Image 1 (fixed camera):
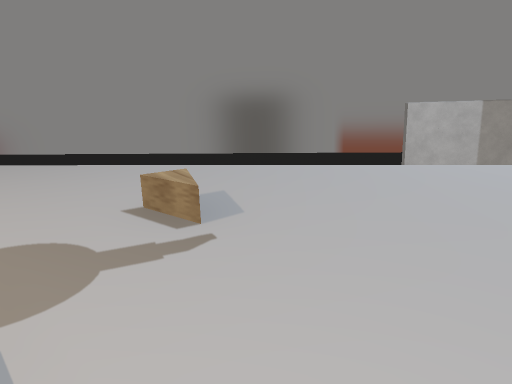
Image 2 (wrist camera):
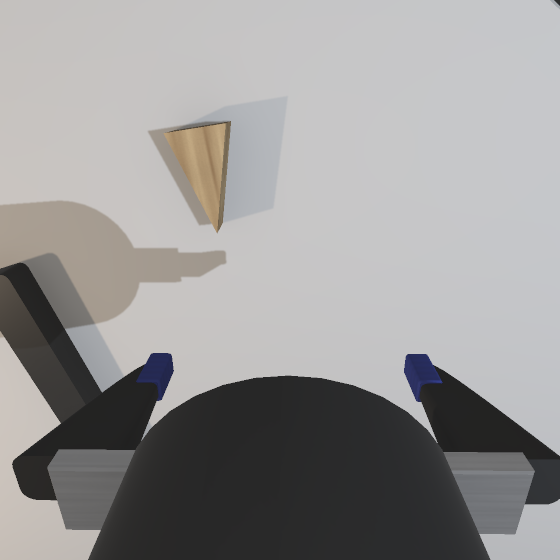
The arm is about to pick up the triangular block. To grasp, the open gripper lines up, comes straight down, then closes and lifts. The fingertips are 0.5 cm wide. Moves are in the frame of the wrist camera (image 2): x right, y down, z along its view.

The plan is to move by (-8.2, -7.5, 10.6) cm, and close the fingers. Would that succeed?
No

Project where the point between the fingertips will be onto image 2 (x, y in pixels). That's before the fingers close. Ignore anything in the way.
(143, 198)

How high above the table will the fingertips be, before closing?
0.9 cm

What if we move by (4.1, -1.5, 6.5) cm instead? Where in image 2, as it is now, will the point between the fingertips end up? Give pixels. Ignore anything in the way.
(370, 306)

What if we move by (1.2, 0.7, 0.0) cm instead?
(325, 383)
